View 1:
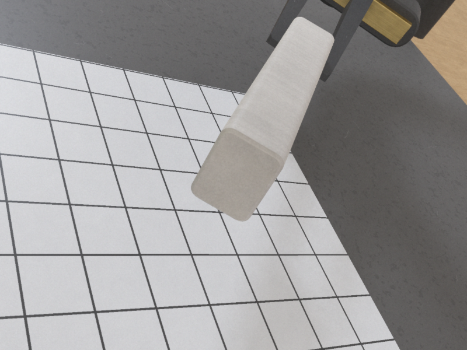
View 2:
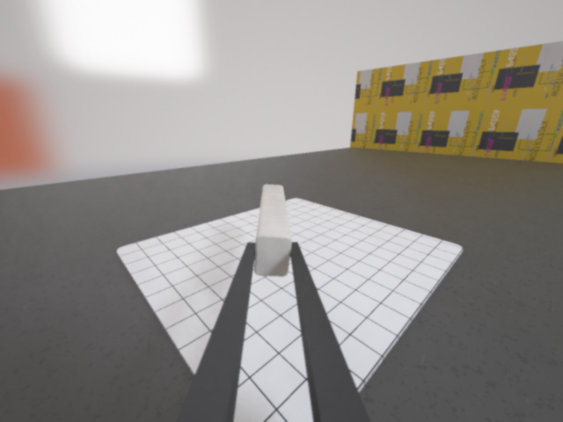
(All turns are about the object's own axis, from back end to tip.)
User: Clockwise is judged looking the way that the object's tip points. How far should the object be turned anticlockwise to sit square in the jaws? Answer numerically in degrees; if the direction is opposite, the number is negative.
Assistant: 4
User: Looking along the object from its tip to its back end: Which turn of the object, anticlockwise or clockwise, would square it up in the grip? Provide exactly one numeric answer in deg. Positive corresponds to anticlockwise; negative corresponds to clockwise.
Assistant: -4
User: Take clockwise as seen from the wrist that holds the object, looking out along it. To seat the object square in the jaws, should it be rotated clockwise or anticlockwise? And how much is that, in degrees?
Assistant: 4° anticlockwise
